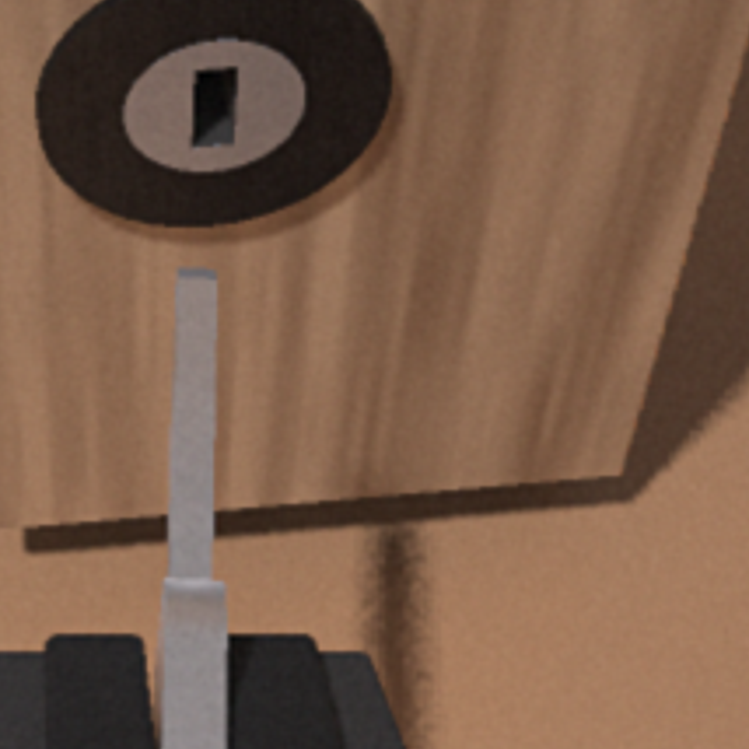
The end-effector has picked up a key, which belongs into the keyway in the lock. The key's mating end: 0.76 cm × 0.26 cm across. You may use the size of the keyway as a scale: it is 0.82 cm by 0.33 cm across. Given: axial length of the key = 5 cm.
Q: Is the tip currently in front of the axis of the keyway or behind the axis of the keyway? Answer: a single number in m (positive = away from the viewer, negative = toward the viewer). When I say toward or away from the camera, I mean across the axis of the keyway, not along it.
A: -0.0009

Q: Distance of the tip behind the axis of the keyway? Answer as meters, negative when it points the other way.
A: -0.0009

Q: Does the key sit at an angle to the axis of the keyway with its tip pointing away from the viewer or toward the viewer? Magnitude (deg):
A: toward, 1°

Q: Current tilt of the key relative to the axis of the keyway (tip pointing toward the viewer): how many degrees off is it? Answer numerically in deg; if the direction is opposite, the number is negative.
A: 1

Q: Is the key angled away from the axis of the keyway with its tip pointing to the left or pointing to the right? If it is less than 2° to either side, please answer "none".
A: right

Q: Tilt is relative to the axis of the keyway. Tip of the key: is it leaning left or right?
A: Right.
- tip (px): (195, 278)
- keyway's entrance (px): (214, 107)
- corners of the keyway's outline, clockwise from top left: (193, 69), (238, 65), (234, 144), (191, 148)
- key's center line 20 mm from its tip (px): (189, 517)
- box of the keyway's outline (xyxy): [191, 65, 238, 148]
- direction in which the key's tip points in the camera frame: [0.06, -0.85, 0.52]
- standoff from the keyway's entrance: 0.0167 m
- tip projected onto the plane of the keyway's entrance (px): (167, 107)
